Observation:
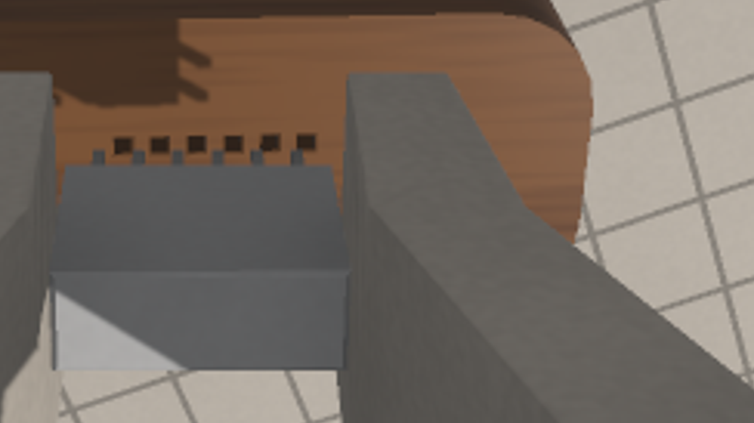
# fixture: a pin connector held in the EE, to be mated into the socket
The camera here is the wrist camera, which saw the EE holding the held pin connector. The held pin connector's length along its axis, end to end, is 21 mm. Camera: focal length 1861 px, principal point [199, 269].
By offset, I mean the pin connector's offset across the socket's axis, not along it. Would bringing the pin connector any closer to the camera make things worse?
Yes
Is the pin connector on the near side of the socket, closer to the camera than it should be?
Yes
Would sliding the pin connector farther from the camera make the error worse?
No
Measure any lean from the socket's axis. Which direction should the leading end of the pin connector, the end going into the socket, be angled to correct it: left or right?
left
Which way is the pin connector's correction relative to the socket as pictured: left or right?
Right
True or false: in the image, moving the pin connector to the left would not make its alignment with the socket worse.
False
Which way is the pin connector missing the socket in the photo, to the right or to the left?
It's missing it to the left.
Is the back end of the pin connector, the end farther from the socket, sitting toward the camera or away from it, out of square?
Toward the camera
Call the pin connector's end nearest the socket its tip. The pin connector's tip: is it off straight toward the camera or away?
Away, by 6°.
